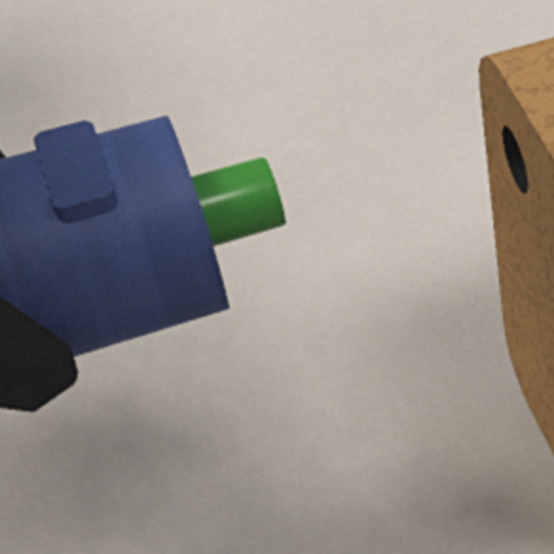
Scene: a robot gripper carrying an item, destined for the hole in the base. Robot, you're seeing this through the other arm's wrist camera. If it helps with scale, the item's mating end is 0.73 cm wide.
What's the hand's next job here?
Shift the item 4 mm toward the bottom of the picture and 2 mm to the far side. Then guide it straight in.
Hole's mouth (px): (515, 159)
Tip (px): (275, 190)
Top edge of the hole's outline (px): (504, 125)
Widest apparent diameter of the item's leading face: 73 px
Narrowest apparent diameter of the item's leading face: 7 px
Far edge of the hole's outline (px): (507, 161)
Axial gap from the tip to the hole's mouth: 25 mm
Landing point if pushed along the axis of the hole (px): (509, 123)
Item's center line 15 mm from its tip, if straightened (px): (120, 235)
